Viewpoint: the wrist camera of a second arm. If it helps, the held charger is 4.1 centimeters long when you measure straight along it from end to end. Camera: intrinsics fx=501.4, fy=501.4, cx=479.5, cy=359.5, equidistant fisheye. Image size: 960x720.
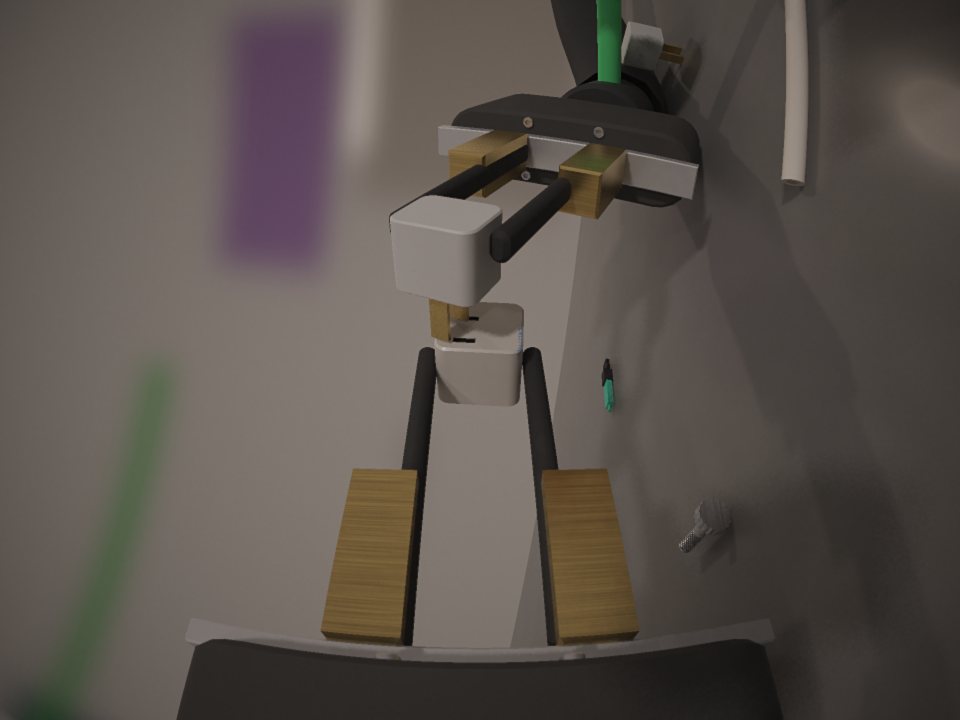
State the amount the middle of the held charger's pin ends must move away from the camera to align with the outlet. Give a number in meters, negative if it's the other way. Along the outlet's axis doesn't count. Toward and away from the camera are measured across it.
0.001
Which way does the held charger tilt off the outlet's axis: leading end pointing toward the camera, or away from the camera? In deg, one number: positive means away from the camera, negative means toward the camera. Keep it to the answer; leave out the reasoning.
0
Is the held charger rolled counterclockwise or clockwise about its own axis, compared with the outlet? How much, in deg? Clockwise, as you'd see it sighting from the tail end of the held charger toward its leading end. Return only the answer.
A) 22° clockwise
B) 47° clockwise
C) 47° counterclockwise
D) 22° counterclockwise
A
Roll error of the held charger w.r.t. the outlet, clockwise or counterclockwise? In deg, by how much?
clockwise, 22°
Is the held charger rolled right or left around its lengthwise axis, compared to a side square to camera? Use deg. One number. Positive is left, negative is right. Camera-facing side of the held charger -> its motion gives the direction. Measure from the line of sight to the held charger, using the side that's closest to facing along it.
30
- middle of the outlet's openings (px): (466,329)
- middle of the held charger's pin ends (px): (450,328)
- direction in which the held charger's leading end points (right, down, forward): [0.00, 0.78, 0.62]
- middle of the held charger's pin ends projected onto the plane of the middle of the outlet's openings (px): (450,330)
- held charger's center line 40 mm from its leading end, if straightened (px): (446,214)
